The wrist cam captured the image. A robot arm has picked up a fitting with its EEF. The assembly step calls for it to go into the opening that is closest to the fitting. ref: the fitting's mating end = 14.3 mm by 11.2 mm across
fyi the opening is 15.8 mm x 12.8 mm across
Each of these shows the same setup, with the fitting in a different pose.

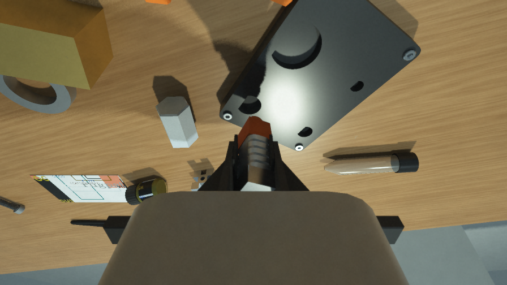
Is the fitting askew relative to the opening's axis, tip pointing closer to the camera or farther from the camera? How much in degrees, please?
0 deg
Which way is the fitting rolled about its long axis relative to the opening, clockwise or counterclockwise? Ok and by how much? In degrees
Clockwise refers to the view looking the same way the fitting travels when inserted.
counterclockwise, 7 deg
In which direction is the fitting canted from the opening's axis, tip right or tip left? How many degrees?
0 deg
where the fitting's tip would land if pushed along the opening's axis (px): x=253, y=107

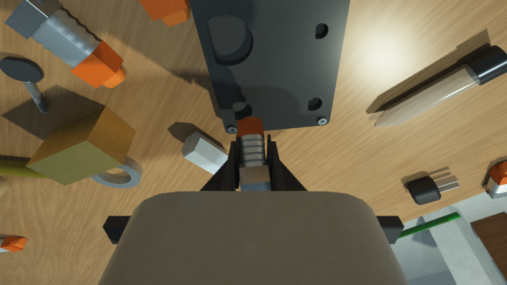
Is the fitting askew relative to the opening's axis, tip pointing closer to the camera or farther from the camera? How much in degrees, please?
farther, 1 deg
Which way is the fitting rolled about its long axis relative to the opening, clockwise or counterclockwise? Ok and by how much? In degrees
clockwise, 2 deg
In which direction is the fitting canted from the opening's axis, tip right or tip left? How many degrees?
left, 3 deg
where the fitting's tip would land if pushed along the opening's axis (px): x=249, y=110
